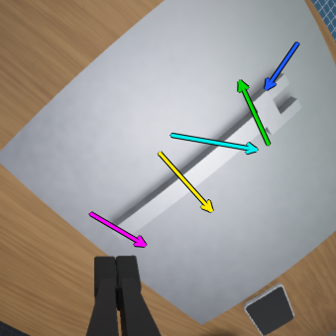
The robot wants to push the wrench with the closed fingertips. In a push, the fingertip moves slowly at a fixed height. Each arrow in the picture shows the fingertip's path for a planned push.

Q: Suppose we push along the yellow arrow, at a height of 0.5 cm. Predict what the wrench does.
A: It slides, and turns counterclockwise by about 35° (seen from above).
